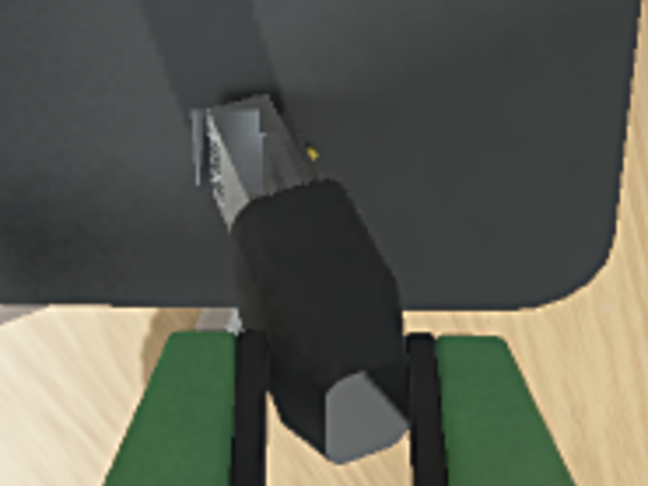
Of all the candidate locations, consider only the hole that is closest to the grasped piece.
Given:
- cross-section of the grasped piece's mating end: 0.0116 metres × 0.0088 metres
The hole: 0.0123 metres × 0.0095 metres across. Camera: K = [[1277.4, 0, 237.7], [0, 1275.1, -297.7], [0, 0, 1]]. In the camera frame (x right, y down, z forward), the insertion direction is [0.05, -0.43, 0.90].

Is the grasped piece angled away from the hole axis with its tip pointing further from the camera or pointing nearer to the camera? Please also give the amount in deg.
3° further
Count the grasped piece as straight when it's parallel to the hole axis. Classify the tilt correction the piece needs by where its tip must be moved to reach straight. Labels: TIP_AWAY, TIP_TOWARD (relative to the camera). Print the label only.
TIP_TOWARD
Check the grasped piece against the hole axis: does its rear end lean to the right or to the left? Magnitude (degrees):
22° right
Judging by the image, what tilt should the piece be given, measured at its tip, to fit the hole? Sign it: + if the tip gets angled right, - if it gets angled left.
22°
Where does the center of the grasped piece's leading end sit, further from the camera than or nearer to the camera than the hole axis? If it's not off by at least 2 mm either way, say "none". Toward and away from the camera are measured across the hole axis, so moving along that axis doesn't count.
Nearer
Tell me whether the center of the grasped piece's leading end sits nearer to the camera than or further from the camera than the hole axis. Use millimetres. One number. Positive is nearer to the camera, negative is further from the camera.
3.7
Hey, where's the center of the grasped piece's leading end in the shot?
[239, 142]
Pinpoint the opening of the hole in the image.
[227, 152]
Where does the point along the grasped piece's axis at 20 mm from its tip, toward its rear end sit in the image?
[308, 289]
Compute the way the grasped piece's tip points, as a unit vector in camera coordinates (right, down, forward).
[-0.32, -0.39, 0.86]
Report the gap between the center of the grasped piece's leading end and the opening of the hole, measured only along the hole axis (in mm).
2.1
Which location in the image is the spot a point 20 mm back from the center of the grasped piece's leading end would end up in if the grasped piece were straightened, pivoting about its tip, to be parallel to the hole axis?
[228, 302]
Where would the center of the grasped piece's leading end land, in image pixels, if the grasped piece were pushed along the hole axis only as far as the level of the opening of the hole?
[240, 127]
